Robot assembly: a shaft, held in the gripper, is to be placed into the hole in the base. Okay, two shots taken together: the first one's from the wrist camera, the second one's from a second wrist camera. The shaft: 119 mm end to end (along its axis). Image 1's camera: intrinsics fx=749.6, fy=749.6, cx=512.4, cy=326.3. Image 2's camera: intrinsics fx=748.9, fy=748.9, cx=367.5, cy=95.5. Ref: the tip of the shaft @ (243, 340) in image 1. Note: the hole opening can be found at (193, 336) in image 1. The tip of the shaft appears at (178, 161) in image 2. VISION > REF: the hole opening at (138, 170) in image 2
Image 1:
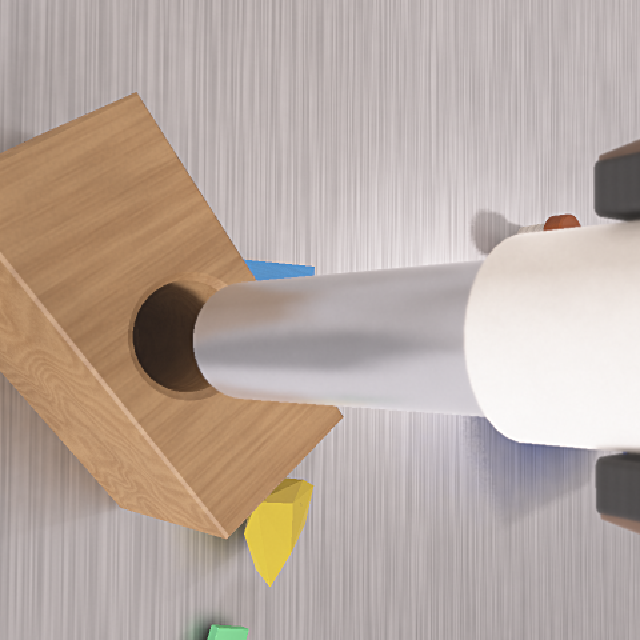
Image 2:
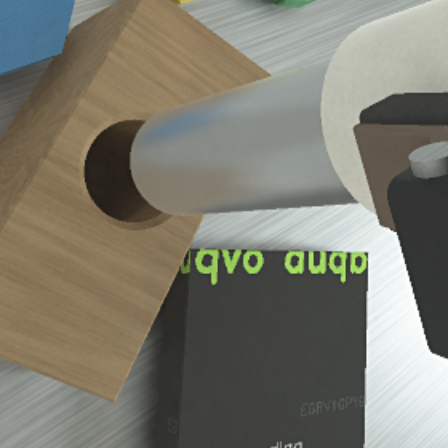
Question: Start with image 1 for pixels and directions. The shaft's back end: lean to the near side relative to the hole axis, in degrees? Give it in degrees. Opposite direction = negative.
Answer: -1
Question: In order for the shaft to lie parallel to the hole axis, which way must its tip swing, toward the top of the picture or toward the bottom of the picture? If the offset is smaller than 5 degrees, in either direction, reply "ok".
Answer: ok
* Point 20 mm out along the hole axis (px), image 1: (238, 335)
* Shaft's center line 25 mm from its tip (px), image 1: (311, 339)
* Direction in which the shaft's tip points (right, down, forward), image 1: [-0.79, 0.02, 0.61]
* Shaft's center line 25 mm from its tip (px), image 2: (229, 152)
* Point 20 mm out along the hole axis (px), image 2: (172, 164)
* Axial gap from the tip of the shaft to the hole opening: 21.5 mm
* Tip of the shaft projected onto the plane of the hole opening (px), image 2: (142, 167)
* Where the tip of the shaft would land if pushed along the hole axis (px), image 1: (194, 340)
